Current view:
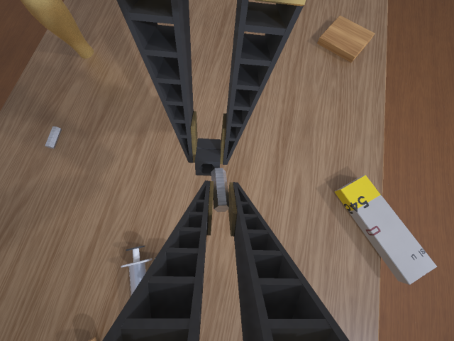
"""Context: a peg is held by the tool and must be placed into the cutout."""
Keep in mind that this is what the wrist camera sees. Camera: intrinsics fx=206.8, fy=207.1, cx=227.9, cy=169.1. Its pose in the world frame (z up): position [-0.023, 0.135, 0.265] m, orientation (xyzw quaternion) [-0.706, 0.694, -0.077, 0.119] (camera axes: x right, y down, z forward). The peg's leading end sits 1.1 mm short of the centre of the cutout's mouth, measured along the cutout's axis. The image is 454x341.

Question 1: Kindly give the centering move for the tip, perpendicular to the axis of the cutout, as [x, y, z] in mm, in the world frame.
[0.5, 7.5, 2.0]
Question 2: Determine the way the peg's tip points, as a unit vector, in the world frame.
[0.93, 0.15, -0.34]
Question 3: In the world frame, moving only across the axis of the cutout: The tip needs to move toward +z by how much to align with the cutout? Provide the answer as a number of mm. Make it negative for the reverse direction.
2.0
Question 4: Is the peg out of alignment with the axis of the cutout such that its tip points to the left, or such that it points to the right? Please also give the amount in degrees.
Left, 6°
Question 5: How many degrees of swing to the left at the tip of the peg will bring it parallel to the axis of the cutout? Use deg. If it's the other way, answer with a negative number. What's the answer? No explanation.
-6
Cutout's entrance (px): [207, 168]
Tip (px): [218, 171]
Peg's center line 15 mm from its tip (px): [220, 190]
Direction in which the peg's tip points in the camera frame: [-0.11, -0.80, 0.59]
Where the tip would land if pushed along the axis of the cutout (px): [218, 170]
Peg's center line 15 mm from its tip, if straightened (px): [217, 189]
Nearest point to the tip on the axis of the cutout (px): [207, 170]
